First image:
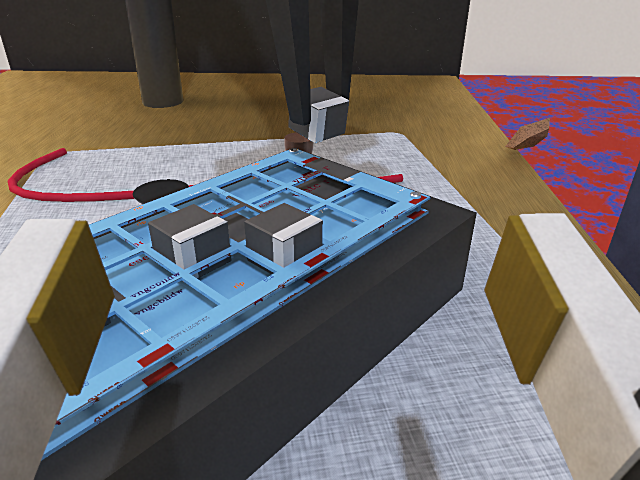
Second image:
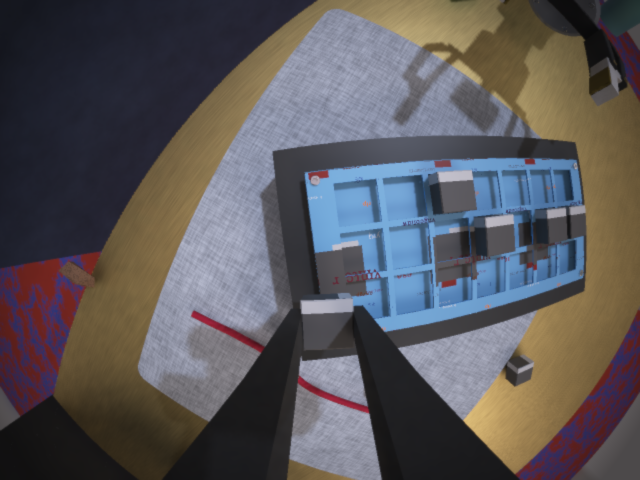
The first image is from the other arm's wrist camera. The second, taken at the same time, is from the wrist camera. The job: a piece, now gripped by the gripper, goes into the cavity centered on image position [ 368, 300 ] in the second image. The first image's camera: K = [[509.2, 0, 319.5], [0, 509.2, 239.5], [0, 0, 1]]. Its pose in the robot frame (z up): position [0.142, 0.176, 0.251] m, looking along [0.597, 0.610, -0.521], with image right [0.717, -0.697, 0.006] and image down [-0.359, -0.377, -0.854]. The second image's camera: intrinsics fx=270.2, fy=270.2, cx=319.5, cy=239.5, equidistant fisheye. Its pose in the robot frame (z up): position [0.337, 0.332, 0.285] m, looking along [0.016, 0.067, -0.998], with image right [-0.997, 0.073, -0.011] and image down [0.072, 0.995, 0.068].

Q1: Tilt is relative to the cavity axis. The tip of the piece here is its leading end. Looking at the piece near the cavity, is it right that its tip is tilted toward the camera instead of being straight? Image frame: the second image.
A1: No

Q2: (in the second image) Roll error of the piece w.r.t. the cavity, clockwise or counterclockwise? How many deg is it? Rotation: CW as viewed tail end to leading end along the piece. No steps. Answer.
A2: Clockwise, 5 deg

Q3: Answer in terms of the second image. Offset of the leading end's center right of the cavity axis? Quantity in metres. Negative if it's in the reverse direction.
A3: -0.024

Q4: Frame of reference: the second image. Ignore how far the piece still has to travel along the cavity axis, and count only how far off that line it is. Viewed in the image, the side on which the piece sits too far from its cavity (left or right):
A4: Left
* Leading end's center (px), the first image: (316, 131)
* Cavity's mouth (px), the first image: (286, 170)
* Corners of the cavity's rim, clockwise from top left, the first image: (256, 170), (287, 158), (317, 170), (286, 183)
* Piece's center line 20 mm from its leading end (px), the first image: (319, 97)
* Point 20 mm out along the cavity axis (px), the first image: (285, 136)
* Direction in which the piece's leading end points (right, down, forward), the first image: [-0.10, 0.79, 0.60]
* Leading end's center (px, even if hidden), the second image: (327, 315)
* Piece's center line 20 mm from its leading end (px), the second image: (327, 325)
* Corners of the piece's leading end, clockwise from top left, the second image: (305, 295), (347, 293), (349, 334), (307, 336)
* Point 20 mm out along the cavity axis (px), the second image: (375, 311)
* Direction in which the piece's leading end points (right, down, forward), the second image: [0.02, 0.07, 1.00]
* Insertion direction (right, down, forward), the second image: [0.01, -0.07, 1.00]
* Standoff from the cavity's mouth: 0.017 m
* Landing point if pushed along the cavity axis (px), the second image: (326, 306)
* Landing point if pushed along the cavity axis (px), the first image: (316, 158)
